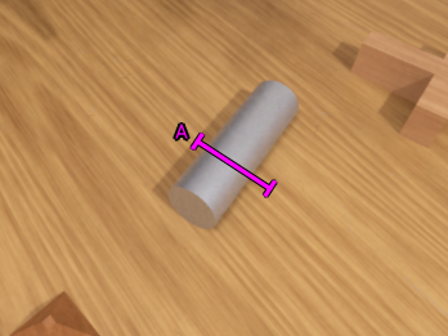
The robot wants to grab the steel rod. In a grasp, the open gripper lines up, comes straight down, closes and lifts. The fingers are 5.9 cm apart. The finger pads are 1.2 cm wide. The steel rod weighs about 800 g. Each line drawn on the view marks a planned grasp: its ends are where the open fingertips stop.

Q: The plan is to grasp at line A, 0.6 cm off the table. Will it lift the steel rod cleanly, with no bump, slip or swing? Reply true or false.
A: true
